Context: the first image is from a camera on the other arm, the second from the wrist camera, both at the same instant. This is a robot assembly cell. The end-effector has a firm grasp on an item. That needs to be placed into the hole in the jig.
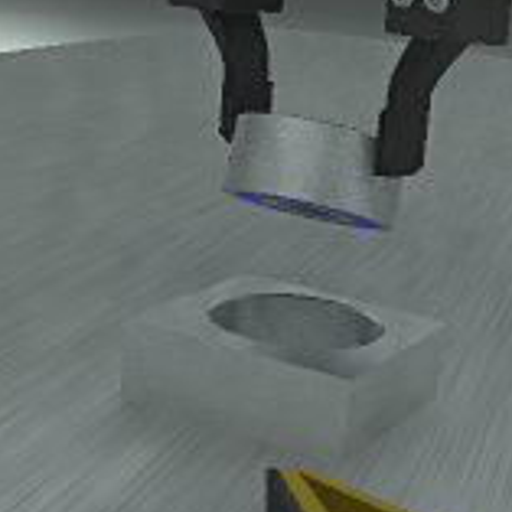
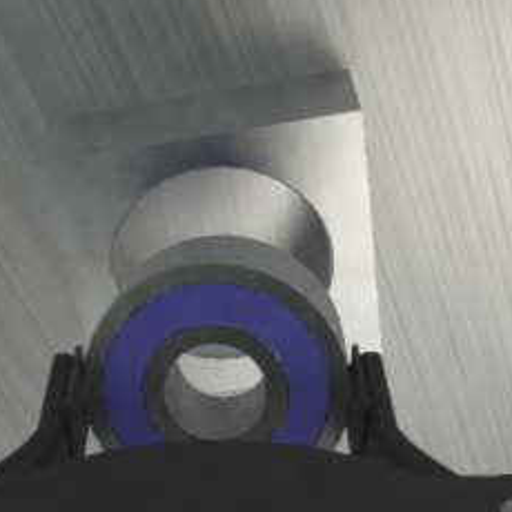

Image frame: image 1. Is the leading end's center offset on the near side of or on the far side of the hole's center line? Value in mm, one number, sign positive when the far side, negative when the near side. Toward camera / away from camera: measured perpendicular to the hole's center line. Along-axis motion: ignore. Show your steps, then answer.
Image 1: leading end at (307,210), hole at (296,319)
Image 2: leading end at (222,354), hole at (221,269)
Let g be the gap along the axis, d the offset away from image 1's camera, and s the offset to the right in image 1
s ≈ 0.0 mm
In image 1 it looks 25.1 mm out along the axis: 0.96 g + 0.29 d = 25.1
In image 2 it looks 13.9 mm out along the axis: 0.53 g - 0.7 d - 0.48 s = 13.9
Solving: g = 26.2 mm, d = 0.0 mm
So: 0.0
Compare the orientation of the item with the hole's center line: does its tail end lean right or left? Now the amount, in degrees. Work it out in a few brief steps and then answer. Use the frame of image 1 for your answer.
Leading end at (307,210)
10 mm back along its center line: (316,167)
If it were straight, that would be at (311,167)
The difference has a component of 5.2 px right
At about 4.4 px/mm, that's 5.2 / 4.4 = 1.2 mm
Its tail end leans asin(1.2 / 10) = 7° that way, so its leading end points left
So: right, 7°
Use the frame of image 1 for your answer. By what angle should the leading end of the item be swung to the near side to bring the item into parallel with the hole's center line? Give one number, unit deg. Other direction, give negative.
-17
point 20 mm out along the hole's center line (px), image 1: (304,236)
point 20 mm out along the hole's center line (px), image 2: (222,331)
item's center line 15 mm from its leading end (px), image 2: (216,386)
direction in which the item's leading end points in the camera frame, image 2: [0.09, -0.33, 0.94]
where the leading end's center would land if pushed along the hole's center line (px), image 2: (221,269)
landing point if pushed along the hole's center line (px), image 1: (296,319)
